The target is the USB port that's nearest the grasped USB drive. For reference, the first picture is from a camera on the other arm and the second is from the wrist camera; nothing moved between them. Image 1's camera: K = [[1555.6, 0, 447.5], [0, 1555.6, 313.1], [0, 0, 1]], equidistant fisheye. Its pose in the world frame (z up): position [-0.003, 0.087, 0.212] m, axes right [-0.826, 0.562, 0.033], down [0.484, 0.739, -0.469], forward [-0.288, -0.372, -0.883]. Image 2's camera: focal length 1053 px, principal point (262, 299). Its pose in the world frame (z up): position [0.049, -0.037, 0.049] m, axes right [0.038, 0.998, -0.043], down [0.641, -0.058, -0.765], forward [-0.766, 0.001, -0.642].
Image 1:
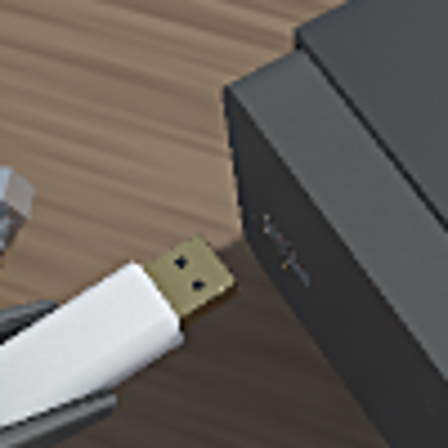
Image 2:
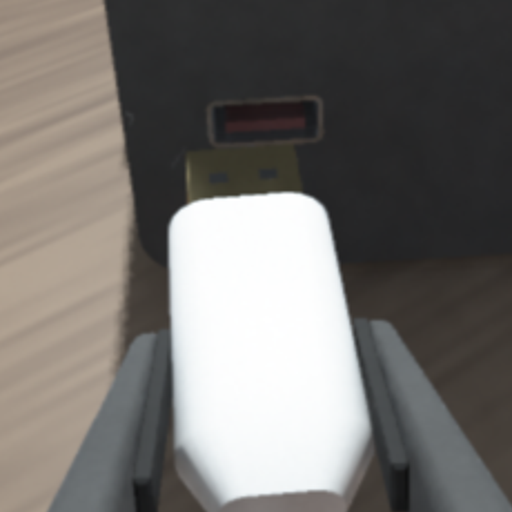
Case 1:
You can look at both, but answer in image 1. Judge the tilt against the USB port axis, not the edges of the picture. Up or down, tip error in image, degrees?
Up 3°
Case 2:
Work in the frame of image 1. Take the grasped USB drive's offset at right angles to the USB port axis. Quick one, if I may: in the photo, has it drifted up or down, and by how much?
Up, 3.4 mm
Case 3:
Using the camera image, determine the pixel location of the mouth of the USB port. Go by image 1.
(285, 249)
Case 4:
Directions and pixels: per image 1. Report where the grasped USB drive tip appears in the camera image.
(219, 262)
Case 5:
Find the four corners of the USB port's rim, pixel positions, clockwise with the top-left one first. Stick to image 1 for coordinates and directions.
(264, 214), (304, 268), (305, 284), (266, 230)
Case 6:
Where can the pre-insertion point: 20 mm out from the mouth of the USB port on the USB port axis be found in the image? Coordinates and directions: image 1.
(183, 306)
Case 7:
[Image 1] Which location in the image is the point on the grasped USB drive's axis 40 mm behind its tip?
(19, 390)
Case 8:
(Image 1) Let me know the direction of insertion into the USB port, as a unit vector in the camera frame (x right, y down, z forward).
[0.83, -0.48, 0.29]
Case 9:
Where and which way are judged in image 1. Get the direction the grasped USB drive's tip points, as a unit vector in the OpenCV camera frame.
[0.80, -0.53, 0.28]
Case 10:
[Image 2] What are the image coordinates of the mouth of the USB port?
(265, 122)
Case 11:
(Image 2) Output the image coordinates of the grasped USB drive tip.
(241, 163)
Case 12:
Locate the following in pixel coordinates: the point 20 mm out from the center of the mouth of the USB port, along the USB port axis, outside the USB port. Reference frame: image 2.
(273, 218)
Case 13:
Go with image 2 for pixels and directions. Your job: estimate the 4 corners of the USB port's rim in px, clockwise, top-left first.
(210, 105), (318, 99), (318, 137), (214, 144)
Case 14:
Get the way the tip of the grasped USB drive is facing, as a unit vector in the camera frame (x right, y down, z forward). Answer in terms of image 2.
[-0.08, -0.66, 0.75]
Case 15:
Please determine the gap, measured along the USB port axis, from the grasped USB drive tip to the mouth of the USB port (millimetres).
10.9 mm
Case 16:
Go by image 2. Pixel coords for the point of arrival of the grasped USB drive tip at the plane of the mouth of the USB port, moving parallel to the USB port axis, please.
(238, 113)
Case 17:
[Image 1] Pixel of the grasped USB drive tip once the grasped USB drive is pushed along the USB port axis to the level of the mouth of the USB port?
(275, 232)
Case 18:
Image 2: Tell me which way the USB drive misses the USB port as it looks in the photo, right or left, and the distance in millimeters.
Left, 3.1 millimeters
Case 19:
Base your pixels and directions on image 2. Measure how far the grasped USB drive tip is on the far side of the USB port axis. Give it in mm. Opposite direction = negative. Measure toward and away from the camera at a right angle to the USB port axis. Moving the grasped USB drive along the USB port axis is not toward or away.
-1.4
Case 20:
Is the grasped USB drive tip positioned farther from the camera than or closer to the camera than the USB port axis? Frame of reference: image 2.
Closer
